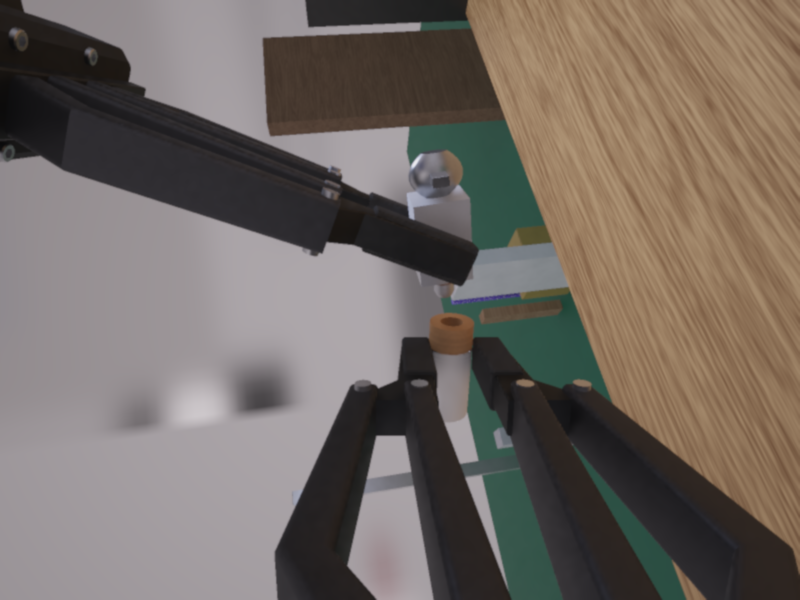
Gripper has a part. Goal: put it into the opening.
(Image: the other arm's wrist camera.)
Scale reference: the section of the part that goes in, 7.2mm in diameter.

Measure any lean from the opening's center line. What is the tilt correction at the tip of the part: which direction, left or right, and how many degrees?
Left, 6°
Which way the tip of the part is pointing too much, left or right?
It points too much to the right.
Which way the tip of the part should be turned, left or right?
It should be turned to the left.
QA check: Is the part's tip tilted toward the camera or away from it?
The tip is tilted 10° away from the camera.
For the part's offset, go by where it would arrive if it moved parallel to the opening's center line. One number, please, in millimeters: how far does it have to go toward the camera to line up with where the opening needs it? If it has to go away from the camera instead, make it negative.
+1.7 mm
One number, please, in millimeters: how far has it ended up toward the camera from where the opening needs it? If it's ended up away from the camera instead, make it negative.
-1.7 mm
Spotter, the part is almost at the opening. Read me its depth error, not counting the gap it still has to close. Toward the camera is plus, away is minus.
-1.7 mm
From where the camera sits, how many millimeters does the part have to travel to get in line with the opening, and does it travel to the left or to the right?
3.1 mm, to the right
